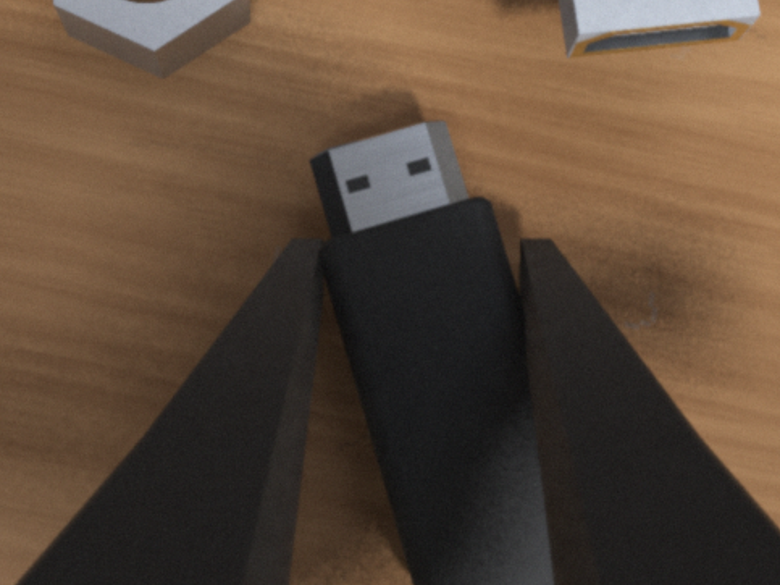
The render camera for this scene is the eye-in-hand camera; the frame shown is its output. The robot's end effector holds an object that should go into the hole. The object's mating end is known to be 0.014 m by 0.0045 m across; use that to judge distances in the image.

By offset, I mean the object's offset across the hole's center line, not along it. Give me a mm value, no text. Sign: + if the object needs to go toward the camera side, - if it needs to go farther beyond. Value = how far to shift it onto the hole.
8.3

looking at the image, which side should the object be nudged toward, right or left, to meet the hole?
right

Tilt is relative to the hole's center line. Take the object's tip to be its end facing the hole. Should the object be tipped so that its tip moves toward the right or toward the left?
Its tip should move toward the right.

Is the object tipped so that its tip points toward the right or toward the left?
Its tip points toward the left.

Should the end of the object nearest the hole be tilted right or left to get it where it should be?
right

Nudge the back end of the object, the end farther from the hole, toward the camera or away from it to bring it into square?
Toward the camera

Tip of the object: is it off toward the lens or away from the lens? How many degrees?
Toward the lens, 3°

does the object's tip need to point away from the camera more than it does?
yes
